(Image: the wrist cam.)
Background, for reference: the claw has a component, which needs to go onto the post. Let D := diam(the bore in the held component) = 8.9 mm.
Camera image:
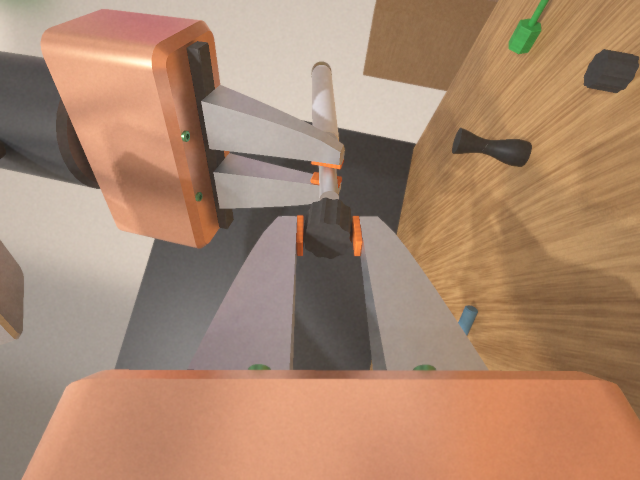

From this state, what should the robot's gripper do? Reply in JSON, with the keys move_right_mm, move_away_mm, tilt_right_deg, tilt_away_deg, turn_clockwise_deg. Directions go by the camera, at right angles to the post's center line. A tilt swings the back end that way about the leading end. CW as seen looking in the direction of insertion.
{"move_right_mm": 0.4, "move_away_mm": 9.1, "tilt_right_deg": 6, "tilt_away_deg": 1, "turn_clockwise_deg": 0}
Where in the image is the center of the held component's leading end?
(329, 216)
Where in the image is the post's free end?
(329, 198)
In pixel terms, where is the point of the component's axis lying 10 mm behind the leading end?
(327, 233)
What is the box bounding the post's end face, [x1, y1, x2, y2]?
[319, 191, 339, 206]
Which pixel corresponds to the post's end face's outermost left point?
(319, 199)
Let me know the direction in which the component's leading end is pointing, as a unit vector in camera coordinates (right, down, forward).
[0.10, -0.68, 0.73]
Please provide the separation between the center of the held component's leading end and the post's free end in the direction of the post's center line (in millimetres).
22.9 mm
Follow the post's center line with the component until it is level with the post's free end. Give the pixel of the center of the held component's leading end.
(327, 181)
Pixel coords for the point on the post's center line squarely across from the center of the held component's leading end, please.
(331, 233)
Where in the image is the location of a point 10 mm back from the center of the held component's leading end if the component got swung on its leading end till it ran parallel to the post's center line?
(330, 233)
